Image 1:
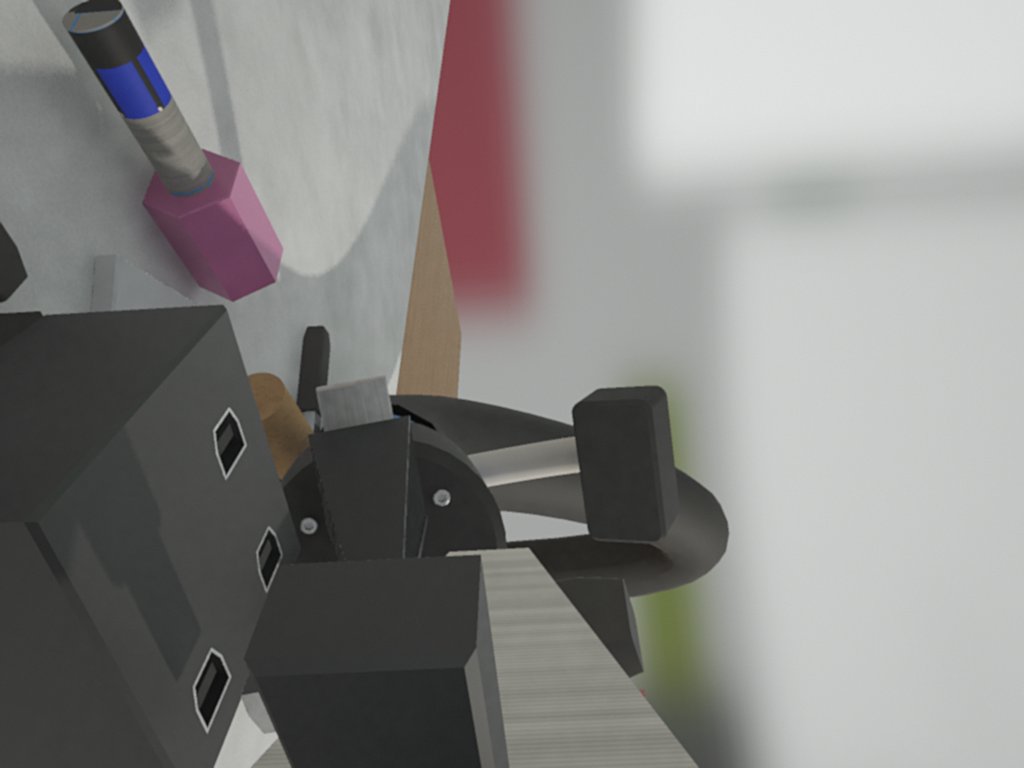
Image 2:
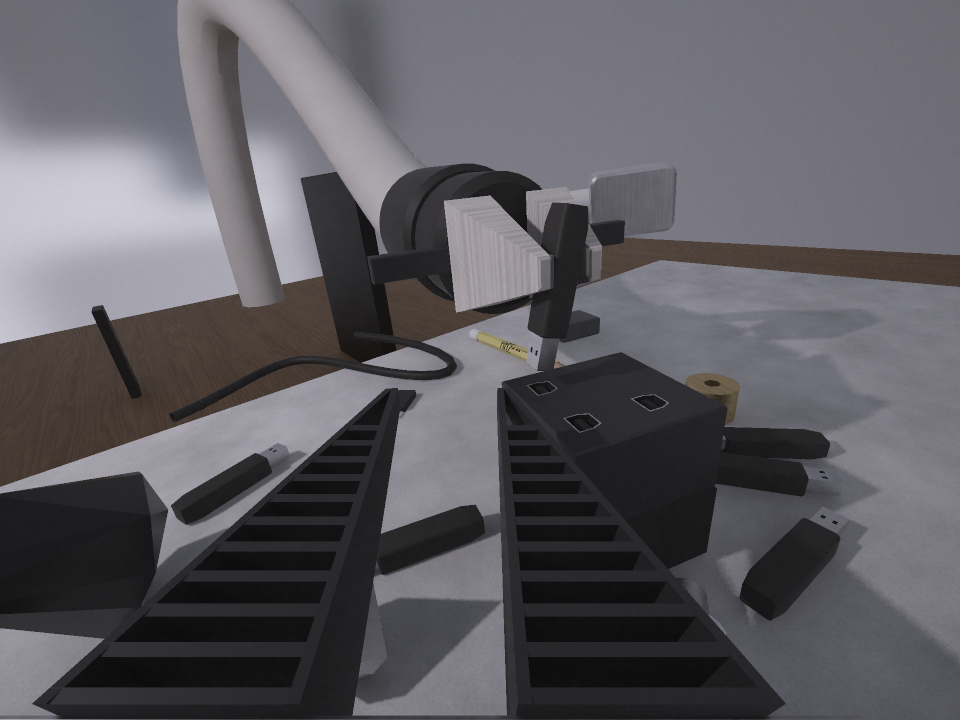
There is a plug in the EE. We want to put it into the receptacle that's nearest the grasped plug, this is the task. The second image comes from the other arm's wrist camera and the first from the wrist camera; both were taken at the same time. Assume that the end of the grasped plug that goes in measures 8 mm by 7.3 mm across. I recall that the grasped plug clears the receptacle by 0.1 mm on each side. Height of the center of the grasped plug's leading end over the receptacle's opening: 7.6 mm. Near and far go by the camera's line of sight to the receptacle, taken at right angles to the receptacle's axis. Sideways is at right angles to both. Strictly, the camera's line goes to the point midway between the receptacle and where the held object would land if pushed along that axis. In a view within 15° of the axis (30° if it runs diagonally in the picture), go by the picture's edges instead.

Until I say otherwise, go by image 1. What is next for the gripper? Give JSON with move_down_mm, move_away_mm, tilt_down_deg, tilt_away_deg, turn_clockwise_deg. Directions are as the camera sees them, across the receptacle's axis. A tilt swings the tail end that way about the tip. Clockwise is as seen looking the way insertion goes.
{"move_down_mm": -1.1, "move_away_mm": 0.8, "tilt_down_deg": 7, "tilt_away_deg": 11, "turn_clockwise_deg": 1}
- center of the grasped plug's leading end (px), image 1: [259, 692]
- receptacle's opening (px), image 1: [210, 685]
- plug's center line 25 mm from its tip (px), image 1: [424, 662]
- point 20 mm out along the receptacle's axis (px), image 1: [348, 682]
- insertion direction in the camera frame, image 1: [-1.00, 0.05, 0.06]
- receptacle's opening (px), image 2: [542, 387]
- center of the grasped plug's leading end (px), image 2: [540, 366]
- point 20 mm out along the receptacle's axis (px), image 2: [541, 334]
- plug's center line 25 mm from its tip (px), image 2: [553, 295]
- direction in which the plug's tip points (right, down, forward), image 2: [-0.13, 0.94, 0.32]
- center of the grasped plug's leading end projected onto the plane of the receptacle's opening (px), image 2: [541, 386]
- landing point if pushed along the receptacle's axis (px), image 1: [207, 694]
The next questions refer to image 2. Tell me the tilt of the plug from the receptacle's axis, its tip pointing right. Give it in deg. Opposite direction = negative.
-12
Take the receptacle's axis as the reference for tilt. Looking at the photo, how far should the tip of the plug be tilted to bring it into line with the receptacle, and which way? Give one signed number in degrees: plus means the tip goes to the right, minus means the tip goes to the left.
12°
